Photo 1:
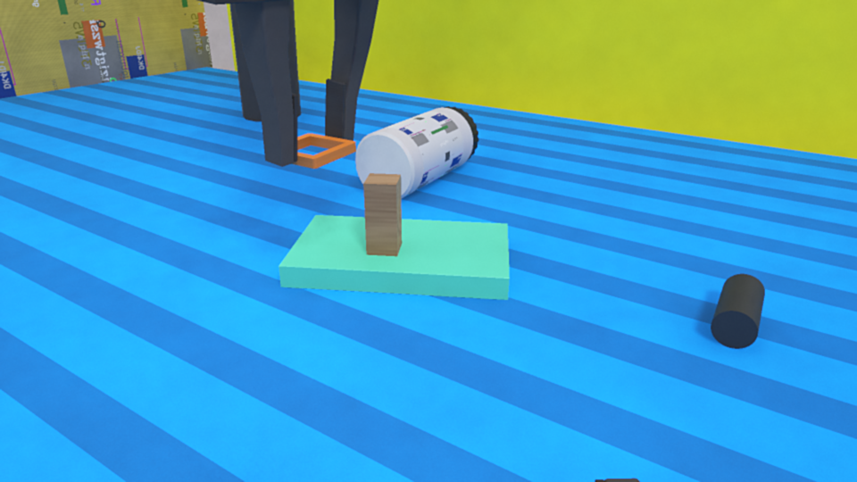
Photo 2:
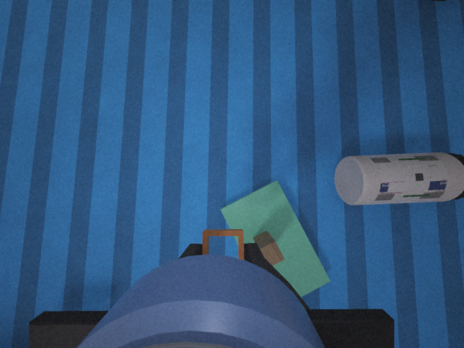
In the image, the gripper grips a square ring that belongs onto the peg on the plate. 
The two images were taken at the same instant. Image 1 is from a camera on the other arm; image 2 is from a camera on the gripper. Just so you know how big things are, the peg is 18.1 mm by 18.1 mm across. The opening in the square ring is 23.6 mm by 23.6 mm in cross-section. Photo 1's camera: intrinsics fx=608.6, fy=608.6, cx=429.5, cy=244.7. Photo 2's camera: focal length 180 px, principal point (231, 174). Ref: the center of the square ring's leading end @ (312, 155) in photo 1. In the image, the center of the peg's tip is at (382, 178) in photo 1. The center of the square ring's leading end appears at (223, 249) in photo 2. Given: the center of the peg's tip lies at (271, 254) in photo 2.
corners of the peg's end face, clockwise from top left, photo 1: (369, 173), (401, 174), (396, 184), (363, 183)
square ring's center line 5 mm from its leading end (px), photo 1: (311, 145)
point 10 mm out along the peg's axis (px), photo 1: (382, 161)
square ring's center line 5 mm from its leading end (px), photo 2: (223, 251)
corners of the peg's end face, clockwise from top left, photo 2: (257, 250), (275, 241), (284, 259), (267, 268)
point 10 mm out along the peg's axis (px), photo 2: (273, 259)
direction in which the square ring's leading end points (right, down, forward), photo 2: [0.04, 0.09, 0.99]
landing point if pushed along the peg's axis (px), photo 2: (224, 241)
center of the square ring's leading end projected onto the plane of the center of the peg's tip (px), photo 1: (315, 196)
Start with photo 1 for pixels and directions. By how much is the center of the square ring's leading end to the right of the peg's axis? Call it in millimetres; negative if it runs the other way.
-36.0
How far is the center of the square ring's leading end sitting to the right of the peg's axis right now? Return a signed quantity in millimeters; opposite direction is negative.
-36.0
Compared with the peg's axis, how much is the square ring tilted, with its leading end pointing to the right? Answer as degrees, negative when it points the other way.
+1
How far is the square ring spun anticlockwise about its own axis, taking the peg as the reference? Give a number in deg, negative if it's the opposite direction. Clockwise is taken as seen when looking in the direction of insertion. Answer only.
-26
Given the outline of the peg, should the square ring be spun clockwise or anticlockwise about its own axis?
anticlockwise
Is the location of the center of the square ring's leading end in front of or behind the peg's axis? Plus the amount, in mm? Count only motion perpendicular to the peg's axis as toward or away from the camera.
in front, 24.7 mm
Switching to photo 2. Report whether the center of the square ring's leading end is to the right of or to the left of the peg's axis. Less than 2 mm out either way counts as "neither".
left
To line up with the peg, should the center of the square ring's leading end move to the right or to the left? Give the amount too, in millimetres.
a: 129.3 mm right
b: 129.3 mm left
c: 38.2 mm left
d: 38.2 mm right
d
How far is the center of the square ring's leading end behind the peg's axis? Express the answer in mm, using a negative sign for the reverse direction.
-21.2
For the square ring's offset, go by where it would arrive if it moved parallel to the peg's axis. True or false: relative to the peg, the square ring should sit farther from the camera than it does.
True
